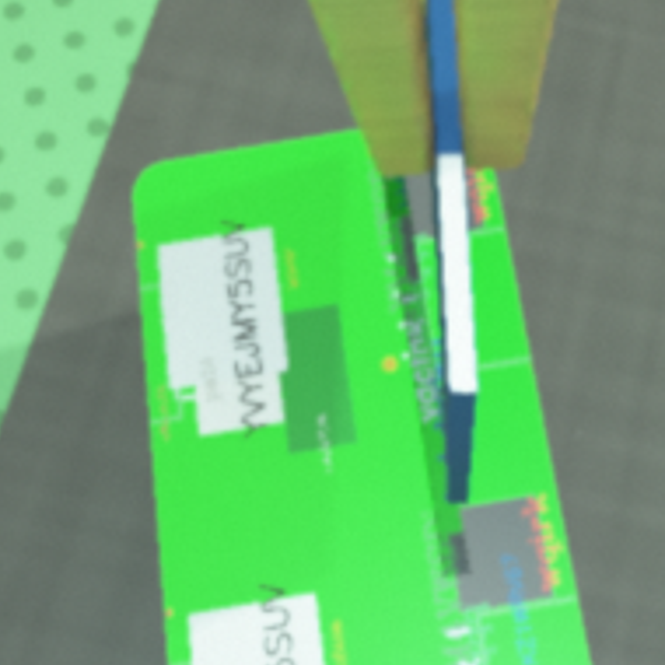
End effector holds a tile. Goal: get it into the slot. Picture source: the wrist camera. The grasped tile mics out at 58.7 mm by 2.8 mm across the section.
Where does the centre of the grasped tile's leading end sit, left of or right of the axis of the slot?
right
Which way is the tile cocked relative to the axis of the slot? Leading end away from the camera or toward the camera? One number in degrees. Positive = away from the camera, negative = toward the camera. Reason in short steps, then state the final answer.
If it were straight, the tile would be seen about 18° from end-on
It's seen about 20° from end-on
Its back end leans 20 - 18 = 2° away from the camera, so its leading end points toward the camera
Final answer: -2
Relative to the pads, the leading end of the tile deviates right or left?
left
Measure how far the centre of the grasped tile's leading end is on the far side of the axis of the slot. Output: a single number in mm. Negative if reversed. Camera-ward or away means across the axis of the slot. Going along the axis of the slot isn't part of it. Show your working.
Leading end at (446, 288), slot at (422, 359)
Gap along the axis ≈ 9.6 mm
Pushed straight in, it lands at (448, 309)
Its miss has a component of 45.7 px away from the camera
Scale that way ≈ 6.81 px/mm
Offset = 45.7 / 6.81 = 6.7 mm
Final answer: 6.7
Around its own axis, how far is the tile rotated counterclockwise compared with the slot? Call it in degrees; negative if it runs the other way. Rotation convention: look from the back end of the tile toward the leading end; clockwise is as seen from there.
-6
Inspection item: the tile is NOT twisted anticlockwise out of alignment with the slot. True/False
True
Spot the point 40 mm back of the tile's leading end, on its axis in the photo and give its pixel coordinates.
(447, 163)
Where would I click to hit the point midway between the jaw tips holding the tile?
(448, 148)
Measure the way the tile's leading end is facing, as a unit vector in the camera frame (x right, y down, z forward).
[0.01, 0.46, 0.89]
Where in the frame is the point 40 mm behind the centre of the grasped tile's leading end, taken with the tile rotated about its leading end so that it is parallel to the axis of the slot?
(434, 175)
